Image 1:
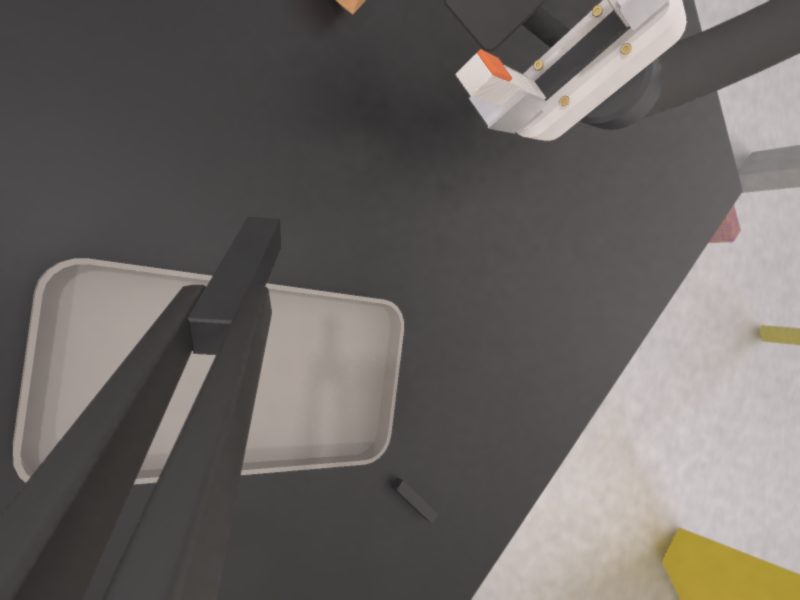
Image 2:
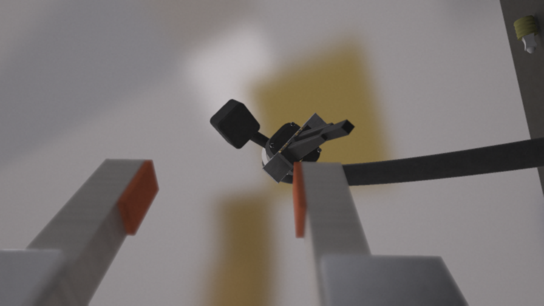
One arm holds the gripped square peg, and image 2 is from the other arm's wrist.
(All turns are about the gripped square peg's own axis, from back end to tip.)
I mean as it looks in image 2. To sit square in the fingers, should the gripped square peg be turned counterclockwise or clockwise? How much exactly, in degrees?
4° clockwise
